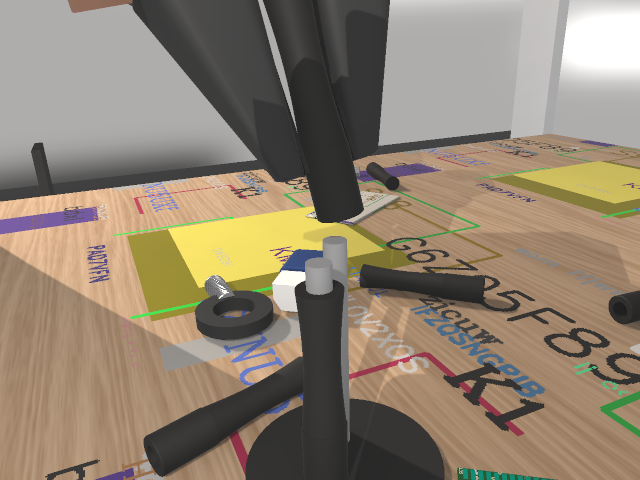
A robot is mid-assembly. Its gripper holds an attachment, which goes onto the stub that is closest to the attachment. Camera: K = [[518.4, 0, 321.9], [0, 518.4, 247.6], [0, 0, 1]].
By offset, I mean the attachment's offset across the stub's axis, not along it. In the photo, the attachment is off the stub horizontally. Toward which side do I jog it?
The left side

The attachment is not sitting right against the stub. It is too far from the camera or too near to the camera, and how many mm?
Too far from the camera, by 2.1 mm.

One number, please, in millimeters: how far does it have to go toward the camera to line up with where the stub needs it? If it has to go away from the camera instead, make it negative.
+2.1 mm

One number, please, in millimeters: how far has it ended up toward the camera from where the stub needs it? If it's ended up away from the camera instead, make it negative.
-2.1 mm

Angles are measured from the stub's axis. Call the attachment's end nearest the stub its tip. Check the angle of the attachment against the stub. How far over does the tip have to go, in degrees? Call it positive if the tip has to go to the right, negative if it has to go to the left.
-12°

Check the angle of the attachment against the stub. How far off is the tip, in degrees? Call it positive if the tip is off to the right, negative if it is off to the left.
+12°

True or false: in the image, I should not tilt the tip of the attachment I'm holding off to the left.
False

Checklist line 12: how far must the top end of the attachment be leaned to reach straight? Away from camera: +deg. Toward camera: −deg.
-3°
